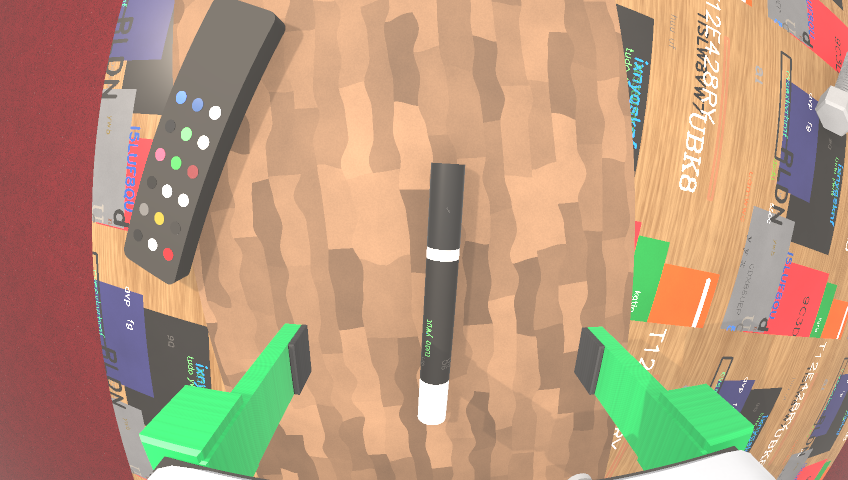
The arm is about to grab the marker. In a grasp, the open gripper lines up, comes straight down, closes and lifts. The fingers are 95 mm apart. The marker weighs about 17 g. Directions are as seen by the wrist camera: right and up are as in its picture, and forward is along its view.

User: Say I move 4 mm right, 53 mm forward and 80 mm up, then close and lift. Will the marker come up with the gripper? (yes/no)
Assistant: yes

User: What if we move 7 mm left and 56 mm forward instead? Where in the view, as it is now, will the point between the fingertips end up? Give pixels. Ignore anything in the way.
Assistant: (425, 320)
